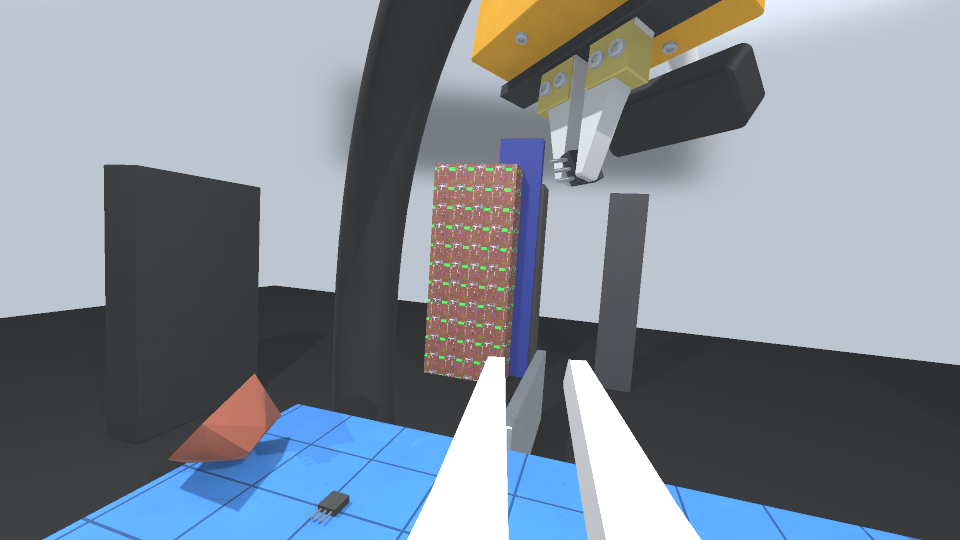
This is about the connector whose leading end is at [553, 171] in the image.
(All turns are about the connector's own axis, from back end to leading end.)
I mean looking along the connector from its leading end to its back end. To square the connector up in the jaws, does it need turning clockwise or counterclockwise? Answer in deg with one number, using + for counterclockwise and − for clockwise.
-14.1
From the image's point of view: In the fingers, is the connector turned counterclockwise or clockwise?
counterclockwise
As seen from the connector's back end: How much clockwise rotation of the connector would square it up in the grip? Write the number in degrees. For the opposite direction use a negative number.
-14.1
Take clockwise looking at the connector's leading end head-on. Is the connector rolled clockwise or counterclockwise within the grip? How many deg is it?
counterclockwise, 14.1°
